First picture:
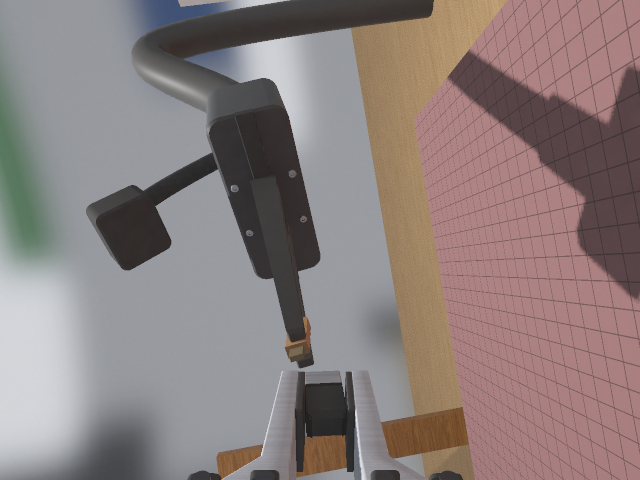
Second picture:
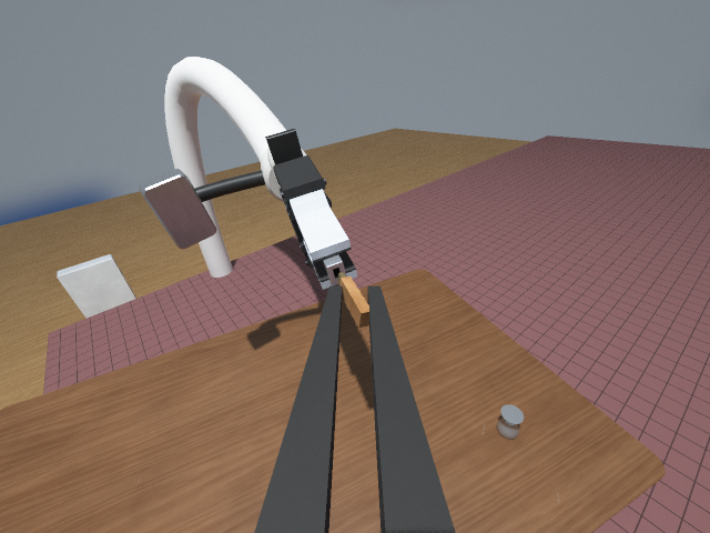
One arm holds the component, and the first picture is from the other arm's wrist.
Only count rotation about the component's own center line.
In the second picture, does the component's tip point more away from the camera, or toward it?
away
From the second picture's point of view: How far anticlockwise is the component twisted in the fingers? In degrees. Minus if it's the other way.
-6
